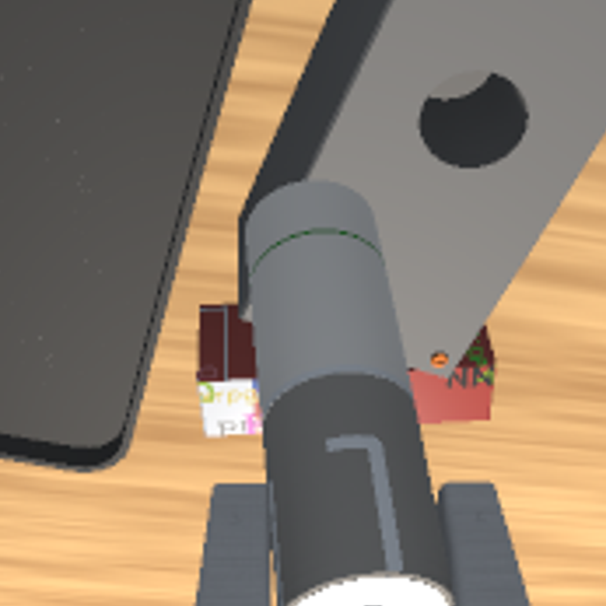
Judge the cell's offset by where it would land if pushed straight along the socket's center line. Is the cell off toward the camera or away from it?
toward
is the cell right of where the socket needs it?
no
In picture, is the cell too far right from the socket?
No
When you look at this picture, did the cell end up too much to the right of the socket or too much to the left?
left
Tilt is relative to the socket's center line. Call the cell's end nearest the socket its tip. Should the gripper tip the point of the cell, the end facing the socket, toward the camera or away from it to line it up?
Away from it
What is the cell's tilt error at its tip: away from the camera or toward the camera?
The tip is off by 7° toward the camera.
